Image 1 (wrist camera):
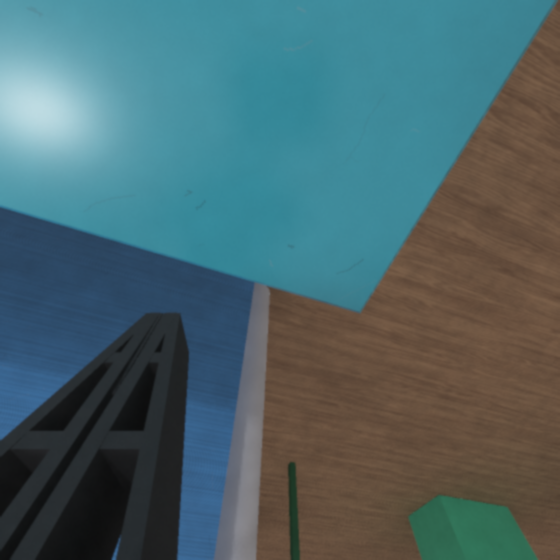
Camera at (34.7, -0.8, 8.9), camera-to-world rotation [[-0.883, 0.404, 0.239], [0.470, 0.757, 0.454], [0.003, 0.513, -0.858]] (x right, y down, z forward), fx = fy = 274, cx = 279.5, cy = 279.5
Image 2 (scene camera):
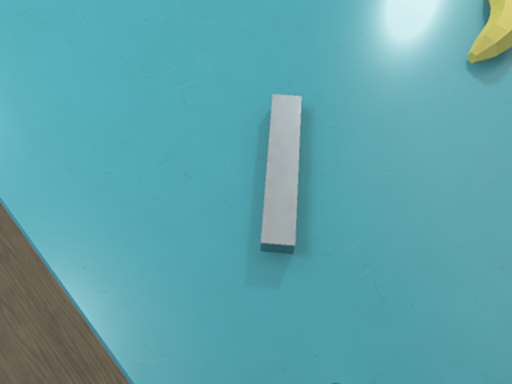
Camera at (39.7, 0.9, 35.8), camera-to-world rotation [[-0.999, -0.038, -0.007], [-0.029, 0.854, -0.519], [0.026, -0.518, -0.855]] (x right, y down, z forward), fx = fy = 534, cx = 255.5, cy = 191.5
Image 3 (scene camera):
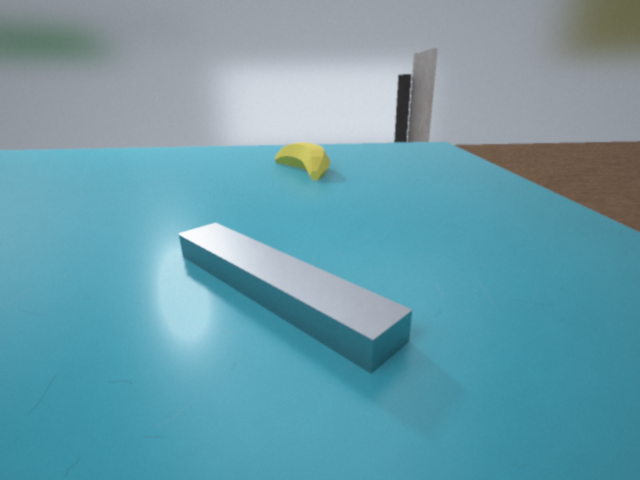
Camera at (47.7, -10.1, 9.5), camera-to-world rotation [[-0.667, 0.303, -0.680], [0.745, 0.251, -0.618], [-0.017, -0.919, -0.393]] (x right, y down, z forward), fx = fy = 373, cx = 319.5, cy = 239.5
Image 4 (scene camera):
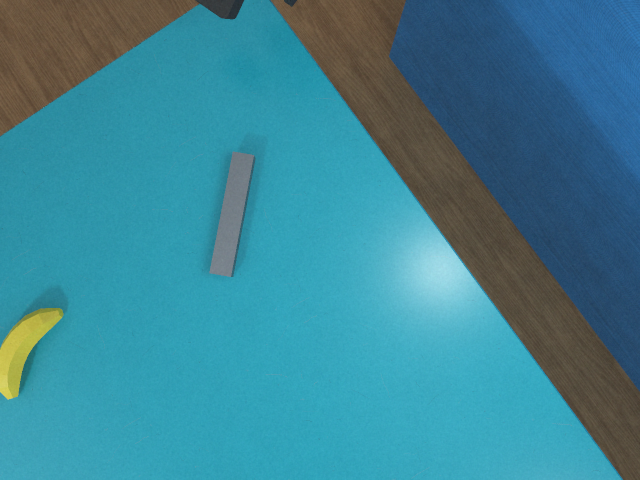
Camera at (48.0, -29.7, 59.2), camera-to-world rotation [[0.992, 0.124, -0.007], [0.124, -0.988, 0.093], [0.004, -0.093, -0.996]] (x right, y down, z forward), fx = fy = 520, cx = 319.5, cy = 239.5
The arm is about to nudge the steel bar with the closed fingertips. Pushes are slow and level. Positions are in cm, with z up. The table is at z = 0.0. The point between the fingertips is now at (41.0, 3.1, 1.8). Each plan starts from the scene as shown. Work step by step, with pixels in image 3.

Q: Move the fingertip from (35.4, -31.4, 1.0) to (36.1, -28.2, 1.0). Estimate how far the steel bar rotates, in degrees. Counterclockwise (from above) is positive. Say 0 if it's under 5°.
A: Center of mass: (271, 277)
Path: (207, 220) to (226, 235)
Looking along the push, its line passes 0.1 cm left of the center of mass.
That leaves almost no lever to turn it.
Answer: 0

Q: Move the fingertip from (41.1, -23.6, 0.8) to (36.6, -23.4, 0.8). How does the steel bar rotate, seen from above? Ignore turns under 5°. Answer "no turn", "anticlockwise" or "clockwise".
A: Center of mass: (271, 277)
Path: (192, 300) to (274, 265)
Looking along the push, its line passes 0.8 cm left of the center of mass.
Pushing on the left turns it clockwise.
Answer: clockwise
